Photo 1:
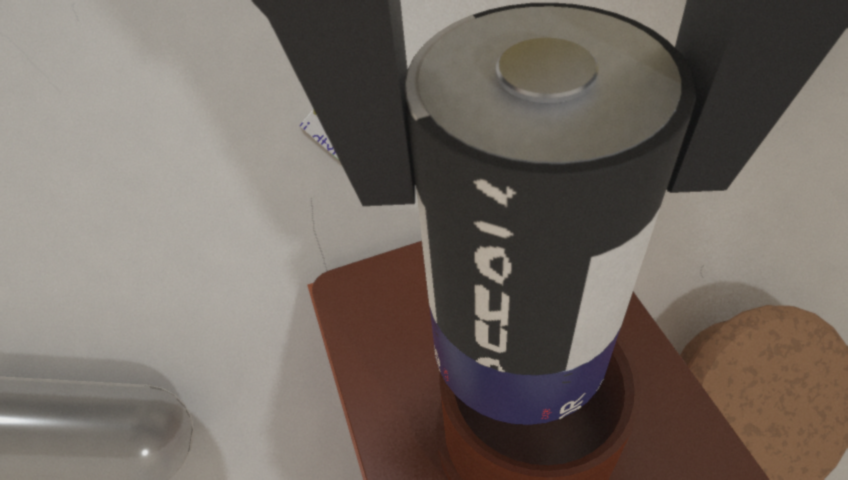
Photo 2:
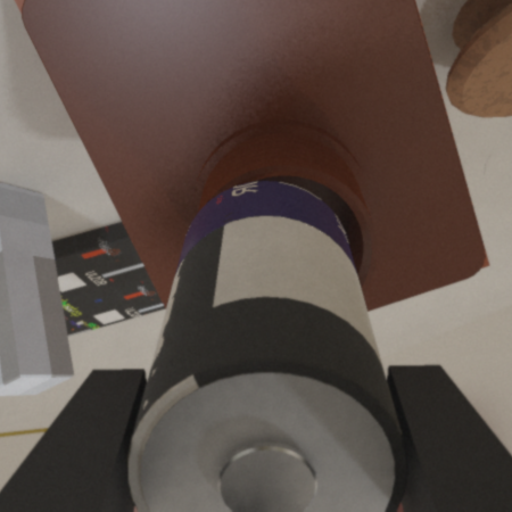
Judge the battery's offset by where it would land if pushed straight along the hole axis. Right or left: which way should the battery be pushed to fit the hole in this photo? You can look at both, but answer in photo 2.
It should be pushed to the right.
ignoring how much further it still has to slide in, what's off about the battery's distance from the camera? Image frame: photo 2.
it's too close
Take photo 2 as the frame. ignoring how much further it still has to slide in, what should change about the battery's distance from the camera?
make it farther
